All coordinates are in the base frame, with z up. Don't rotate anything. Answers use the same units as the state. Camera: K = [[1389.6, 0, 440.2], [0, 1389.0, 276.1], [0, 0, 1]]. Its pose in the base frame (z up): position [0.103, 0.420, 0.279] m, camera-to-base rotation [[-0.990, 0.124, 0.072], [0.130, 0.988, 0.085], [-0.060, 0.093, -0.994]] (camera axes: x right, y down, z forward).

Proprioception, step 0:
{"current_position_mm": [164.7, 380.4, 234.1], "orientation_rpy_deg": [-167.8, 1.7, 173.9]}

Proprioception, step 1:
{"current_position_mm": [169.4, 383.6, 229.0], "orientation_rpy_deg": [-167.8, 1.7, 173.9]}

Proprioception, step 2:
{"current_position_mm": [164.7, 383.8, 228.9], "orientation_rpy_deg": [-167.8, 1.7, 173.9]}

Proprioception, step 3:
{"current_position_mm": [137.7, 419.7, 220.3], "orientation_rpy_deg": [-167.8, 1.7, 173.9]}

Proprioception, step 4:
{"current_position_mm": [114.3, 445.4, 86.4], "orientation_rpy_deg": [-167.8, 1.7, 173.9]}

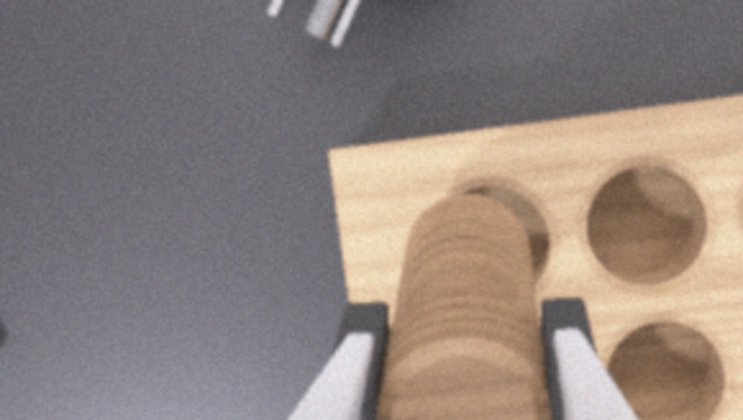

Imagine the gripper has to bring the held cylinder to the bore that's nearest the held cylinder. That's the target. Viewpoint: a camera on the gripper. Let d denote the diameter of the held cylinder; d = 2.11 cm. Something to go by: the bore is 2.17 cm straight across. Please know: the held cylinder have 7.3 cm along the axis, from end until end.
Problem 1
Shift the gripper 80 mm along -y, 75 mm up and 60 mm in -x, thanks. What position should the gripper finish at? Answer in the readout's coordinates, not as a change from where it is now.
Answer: [54.3, 365.4, 161.4]
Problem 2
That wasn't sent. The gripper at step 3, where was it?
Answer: [137.7, 419.7, 220.3]
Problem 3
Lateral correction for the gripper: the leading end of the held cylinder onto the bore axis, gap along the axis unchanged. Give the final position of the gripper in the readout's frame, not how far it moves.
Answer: [110.8, 446.0, 86.4]
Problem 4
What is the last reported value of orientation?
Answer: [-167.8, 1.7, 173.9]
